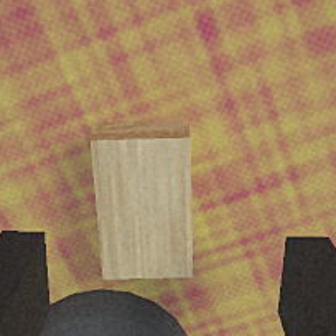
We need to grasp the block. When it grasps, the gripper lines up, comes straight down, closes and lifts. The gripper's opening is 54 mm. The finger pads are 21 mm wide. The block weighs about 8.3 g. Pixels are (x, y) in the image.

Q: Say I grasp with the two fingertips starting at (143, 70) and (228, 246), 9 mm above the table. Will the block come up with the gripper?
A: No.
